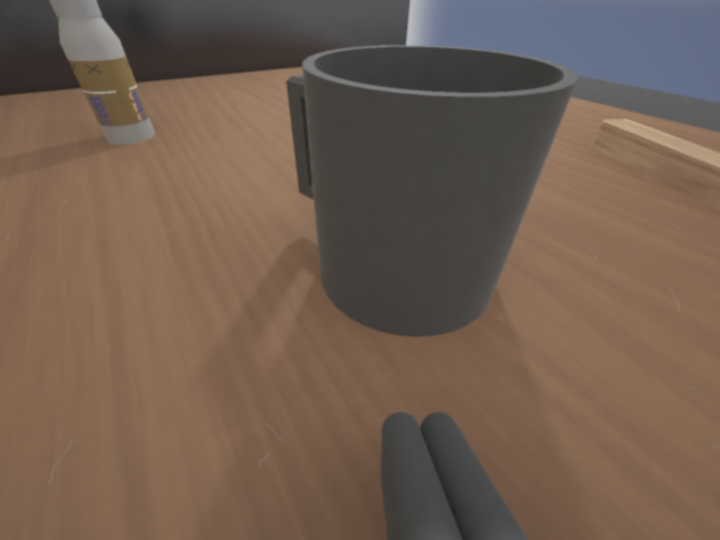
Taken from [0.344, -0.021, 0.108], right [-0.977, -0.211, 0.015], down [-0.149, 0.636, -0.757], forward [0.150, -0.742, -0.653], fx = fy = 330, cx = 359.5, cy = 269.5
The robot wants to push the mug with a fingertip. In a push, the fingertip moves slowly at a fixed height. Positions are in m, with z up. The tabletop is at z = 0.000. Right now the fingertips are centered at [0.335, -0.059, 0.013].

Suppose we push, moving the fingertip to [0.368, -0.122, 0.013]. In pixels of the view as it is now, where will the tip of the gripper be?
[351, 281]

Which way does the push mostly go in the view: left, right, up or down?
up

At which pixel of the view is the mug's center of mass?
[403, 198]

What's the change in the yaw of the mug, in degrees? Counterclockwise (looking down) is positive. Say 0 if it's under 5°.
-13

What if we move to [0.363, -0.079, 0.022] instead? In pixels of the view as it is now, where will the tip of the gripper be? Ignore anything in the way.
[334, 352]

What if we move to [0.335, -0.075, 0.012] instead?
[421, 399]

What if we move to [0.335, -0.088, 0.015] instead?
[425, 360]

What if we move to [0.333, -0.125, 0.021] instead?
[436, 273]

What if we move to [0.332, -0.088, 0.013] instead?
[431, 364]

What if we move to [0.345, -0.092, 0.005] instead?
[394, 358]
